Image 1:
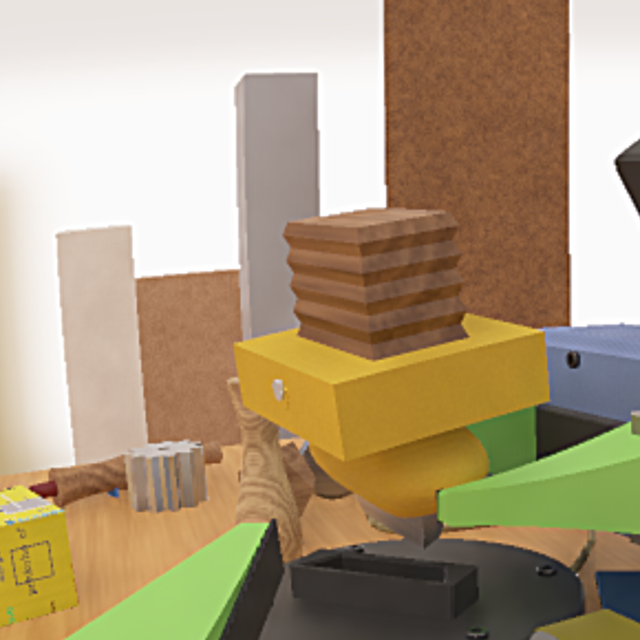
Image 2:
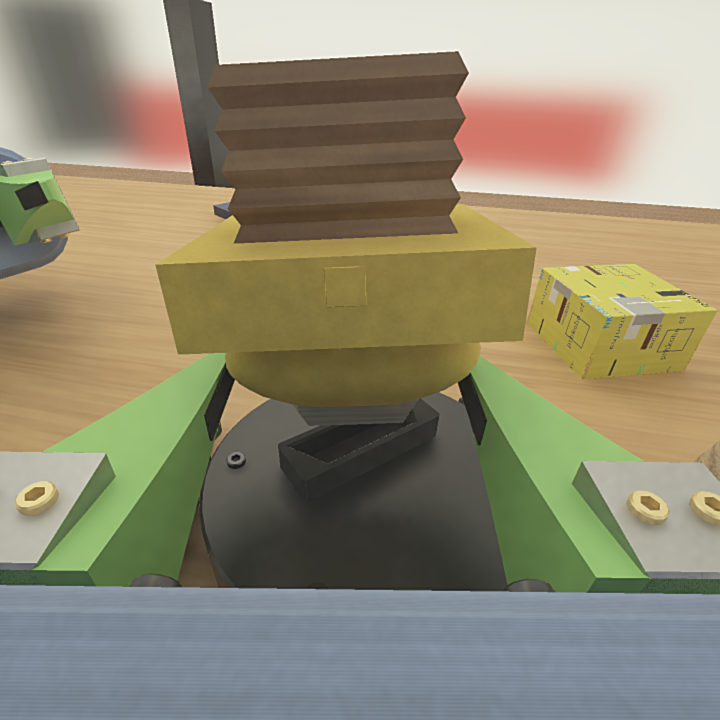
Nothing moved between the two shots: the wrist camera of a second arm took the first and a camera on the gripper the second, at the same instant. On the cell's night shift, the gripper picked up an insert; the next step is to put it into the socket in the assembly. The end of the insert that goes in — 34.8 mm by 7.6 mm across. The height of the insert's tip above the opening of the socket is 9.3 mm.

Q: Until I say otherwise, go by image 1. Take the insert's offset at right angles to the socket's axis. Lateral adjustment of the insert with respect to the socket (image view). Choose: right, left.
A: Left
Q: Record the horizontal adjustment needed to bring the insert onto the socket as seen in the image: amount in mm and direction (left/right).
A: 6 mm left
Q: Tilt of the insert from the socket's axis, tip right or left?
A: right
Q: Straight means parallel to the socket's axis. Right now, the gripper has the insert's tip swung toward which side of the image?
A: Right
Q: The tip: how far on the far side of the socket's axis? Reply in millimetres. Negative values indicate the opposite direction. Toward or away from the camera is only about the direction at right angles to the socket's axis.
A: +1
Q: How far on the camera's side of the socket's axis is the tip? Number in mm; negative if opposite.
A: -1
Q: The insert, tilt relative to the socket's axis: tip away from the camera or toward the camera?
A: away
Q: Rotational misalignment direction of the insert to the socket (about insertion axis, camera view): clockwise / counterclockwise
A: clockwise
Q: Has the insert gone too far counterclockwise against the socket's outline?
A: No
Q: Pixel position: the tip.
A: (404, 526)
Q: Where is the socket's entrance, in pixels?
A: (381, 566)
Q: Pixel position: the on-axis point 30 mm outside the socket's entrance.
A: (374, 442)
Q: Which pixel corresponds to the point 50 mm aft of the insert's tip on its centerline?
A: (376, 319)
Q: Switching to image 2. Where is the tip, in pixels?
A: (355, 416)
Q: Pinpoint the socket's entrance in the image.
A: (362, 428)
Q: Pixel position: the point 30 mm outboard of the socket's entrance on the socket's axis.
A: (367, 334)
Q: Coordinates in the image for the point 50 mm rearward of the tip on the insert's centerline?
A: (345, 206)
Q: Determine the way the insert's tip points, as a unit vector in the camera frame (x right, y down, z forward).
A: [0.05, 0.89, 0.45]
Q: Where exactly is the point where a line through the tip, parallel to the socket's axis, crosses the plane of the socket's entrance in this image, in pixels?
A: (354, 443)
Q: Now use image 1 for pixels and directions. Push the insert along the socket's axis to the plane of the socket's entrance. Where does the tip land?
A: (406, 563)
